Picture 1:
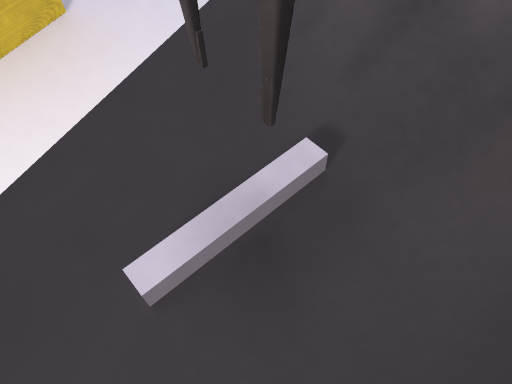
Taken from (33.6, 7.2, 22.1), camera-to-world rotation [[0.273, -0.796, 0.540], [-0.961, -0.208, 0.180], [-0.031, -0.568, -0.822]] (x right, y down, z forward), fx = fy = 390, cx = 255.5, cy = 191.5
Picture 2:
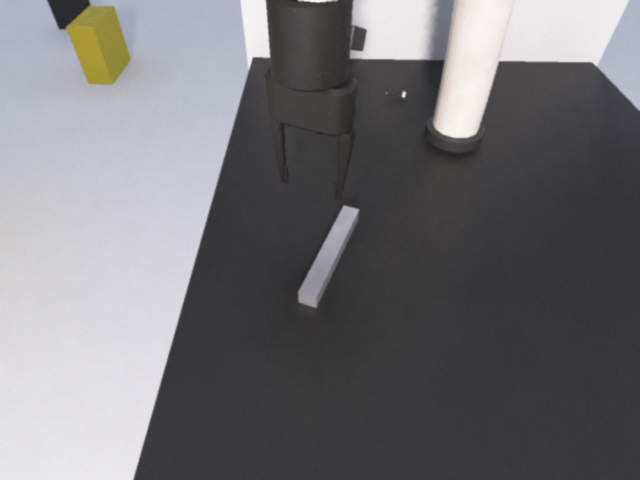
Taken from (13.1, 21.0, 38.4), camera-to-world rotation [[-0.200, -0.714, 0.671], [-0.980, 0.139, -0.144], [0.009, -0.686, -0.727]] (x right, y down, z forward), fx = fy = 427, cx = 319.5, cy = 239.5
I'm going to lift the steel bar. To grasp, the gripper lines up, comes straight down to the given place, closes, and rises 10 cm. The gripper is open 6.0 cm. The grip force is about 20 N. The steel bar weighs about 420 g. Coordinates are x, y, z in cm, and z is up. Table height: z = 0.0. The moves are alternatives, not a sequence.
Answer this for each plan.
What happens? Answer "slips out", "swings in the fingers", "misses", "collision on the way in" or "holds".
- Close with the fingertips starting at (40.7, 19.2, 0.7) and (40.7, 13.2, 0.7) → swings in the fingers
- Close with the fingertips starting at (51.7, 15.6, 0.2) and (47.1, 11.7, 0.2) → collision on the way in
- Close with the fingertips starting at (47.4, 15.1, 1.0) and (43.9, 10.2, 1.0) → holds
